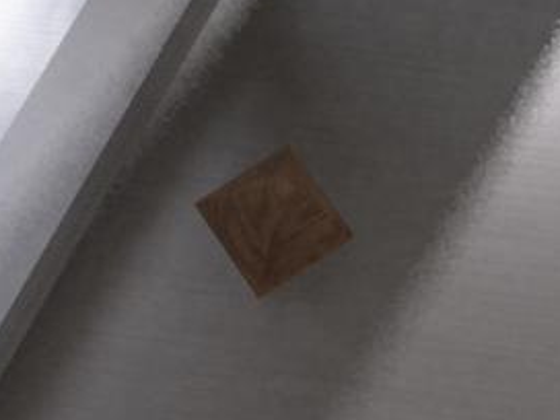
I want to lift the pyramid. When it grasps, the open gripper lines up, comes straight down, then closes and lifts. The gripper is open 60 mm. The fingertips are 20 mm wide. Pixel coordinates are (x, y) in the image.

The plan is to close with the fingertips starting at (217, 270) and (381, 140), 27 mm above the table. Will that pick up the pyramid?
Yes.
